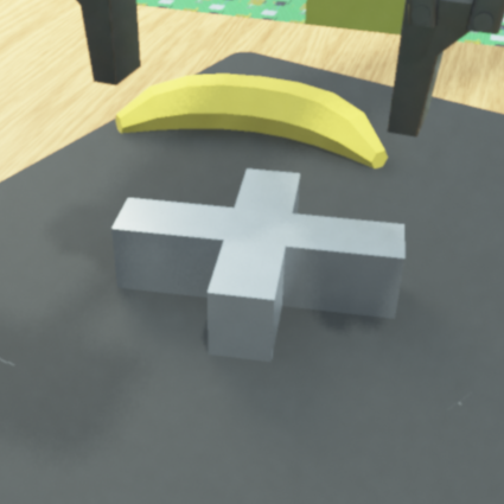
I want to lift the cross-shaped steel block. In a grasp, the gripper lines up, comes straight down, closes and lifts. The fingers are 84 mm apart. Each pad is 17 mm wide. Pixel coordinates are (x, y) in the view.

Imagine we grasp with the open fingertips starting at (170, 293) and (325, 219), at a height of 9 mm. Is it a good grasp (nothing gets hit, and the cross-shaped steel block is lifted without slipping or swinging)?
Yes
